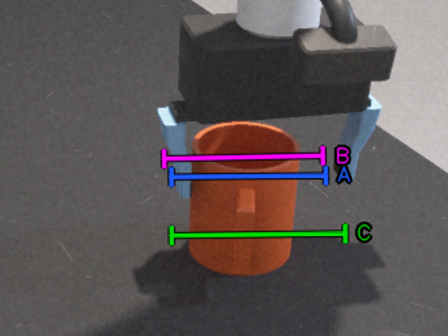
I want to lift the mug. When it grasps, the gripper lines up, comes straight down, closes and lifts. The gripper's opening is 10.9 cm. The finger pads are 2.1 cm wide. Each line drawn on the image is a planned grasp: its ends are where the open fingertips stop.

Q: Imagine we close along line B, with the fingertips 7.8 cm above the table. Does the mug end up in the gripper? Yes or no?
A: Yes
